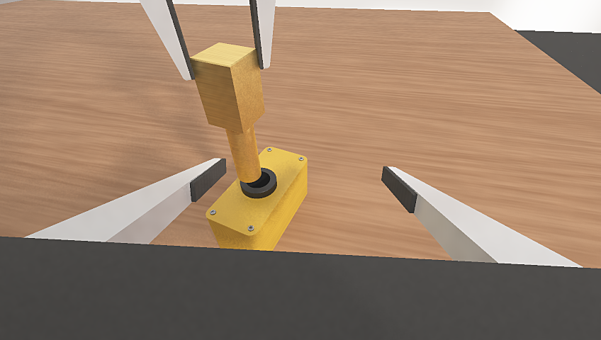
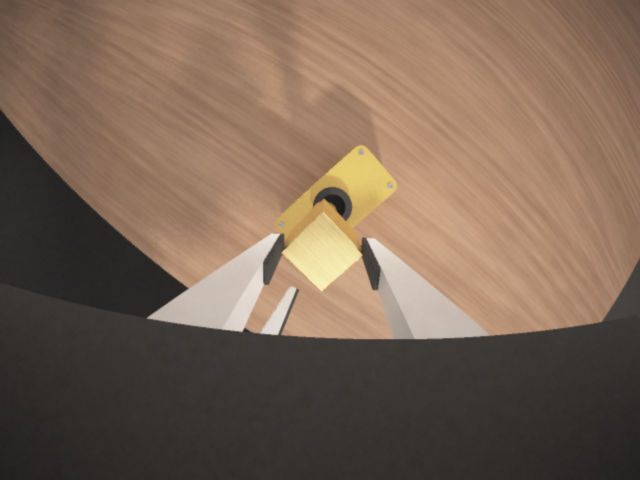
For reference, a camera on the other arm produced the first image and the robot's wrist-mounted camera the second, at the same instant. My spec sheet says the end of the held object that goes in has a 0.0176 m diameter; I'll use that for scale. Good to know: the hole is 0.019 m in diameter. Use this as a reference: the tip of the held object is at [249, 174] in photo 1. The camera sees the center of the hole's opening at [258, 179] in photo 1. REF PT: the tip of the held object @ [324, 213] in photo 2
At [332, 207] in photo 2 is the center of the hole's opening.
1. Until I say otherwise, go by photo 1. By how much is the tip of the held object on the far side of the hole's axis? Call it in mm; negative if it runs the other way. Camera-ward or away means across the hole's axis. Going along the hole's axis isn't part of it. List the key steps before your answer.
Leading end at [249, 174], hole at [258, 179]
Gap along the axis ≈ 11.1 mm
Pushed straight in, it lands at [251, 184]
Its miss has a component of 3.5 px closer to the camera
Scale that way ≈ 0.89 px/mm
Offset = 3.5 / 0.89 = 3.9 mm
Final answer: -3.9

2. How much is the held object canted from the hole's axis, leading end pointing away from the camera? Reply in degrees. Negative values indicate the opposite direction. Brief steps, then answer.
If it were straight, the held object would be seen about 48° from end-on
It's seen about 46° from end-on
Its back end leans 48 - 46 = 2° closer to the camera, so its leading end points farther from the camera
Final answer: 2

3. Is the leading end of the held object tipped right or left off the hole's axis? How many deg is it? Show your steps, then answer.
Leading end at [249, 174]
50 mm back along its center line: [237, 116]
If it were straight, that would be at [236, 114]
The difference has a component of 0.2 px right
At about 1.68 px/mm, that's 0.2 / 1.68 = 0.1 mm
Its back end leans asin(0.1 / 50) = 0° that way
Final answer: 0°
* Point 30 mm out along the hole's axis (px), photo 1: [252, 149]
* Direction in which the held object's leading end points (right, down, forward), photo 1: [0.01, 0.71, 0.70]
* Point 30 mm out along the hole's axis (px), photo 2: [333, 213]
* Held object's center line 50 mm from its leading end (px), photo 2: [323, 231]
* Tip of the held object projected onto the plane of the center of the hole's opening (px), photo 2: [324, 211]
